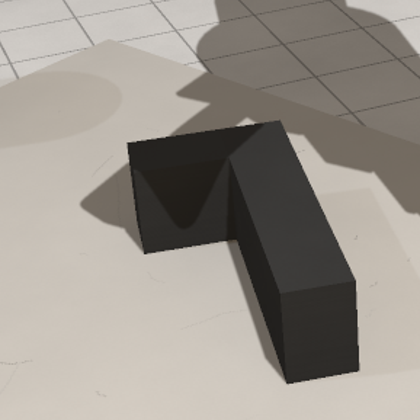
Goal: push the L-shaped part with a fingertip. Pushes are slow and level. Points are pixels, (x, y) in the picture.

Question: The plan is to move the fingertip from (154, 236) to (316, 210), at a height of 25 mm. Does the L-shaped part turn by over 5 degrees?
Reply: Yes.
